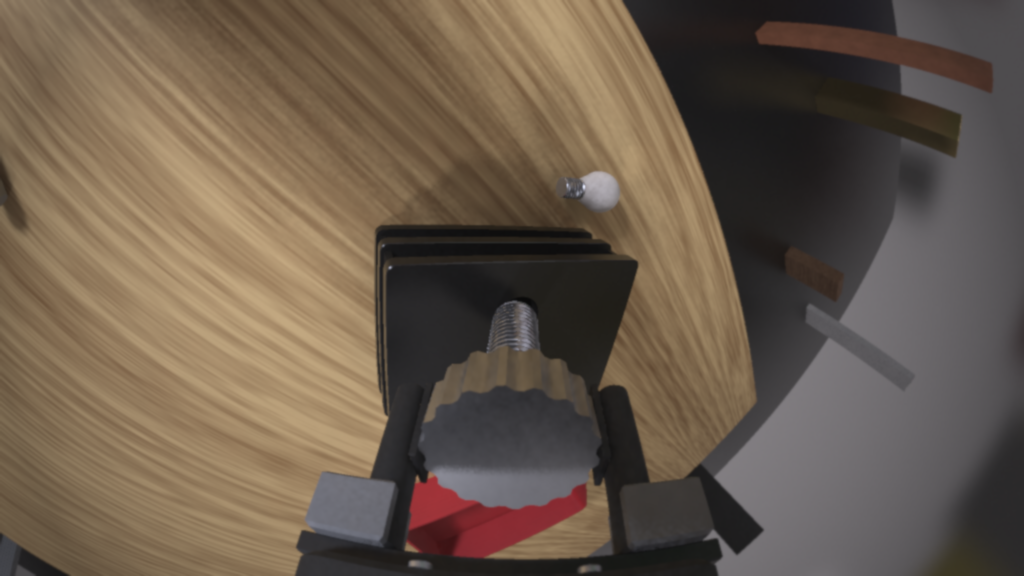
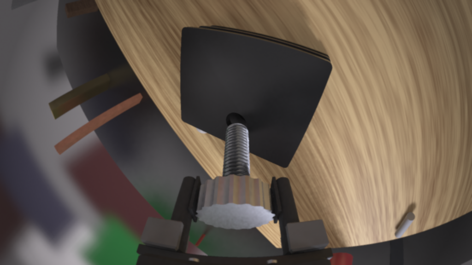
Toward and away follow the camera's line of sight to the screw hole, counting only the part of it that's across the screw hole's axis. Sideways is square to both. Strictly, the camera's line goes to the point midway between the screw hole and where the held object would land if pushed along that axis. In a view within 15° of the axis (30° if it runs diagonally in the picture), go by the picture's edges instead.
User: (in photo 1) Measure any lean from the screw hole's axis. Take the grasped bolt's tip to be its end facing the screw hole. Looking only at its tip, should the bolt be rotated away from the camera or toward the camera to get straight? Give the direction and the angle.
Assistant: Toward the camera, 21°
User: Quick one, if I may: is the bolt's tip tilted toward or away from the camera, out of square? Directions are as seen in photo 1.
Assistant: Away
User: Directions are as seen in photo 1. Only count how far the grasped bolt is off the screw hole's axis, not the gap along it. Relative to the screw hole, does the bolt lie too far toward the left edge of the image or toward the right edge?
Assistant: It lies too far toward the left edge.
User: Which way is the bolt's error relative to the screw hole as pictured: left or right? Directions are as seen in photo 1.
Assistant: Left
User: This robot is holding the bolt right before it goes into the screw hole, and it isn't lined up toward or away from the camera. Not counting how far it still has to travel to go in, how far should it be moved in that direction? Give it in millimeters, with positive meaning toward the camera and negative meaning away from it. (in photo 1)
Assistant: -5.3 mm
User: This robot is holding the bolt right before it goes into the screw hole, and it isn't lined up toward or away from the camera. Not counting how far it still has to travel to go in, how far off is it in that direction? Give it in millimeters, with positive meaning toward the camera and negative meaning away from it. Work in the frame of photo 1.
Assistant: +5.3 mm
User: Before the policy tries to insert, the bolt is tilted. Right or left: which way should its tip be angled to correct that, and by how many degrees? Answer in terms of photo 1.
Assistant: Left, 17 degrees
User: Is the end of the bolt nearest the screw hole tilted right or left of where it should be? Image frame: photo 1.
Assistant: right
